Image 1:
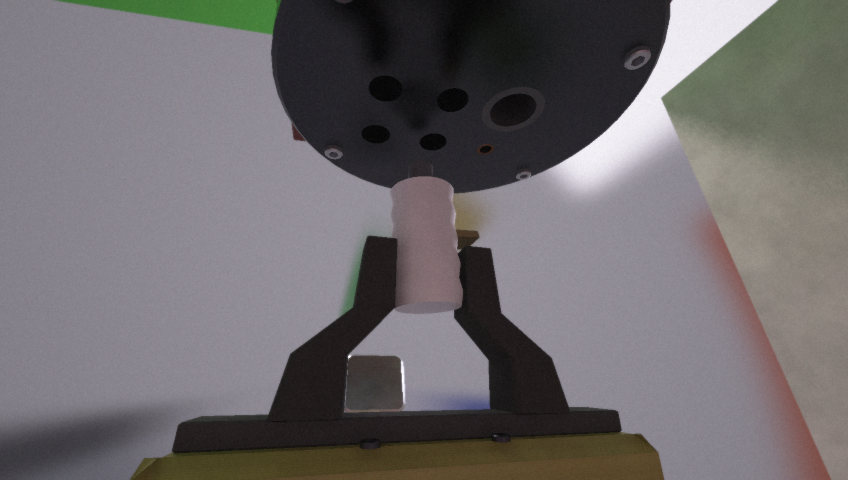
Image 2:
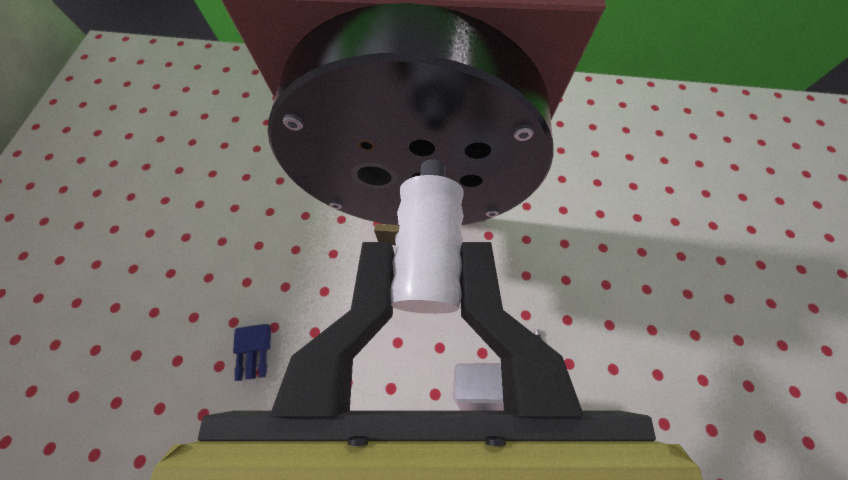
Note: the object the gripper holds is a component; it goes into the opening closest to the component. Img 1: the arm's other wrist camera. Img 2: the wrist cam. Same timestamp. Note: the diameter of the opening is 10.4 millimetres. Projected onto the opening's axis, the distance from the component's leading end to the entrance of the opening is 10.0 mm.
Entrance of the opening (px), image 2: (421, 148)
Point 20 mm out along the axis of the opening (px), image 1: (436, 187)
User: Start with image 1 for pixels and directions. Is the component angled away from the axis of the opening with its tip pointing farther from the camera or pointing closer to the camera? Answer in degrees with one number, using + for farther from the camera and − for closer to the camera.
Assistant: 0
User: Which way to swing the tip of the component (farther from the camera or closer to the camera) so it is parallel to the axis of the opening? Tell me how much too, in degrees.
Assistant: 0 degrees
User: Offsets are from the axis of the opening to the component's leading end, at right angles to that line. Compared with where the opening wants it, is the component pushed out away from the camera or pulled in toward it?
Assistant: Pushed out
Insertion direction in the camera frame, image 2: [0.06, -0.92, 0.38]
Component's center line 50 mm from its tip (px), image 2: (425, 298)
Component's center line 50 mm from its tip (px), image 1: (427, 299)
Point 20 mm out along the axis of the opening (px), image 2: (418, 192)
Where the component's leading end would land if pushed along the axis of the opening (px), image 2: (434, 144)
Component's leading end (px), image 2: (433, 166)
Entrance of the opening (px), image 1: (433, 142)
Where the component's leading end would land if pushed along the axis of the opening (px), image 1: (419, 144)
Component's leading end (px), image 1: (420, 166)
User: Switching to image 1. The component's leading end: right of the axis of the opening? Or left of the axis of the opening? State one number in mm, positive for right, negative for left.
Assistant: -5.5
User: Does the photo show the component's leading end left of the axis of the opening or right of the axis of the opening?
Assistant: Left
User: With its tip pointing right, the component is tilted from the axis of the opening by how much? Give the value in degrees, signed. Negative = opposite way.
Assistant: 0
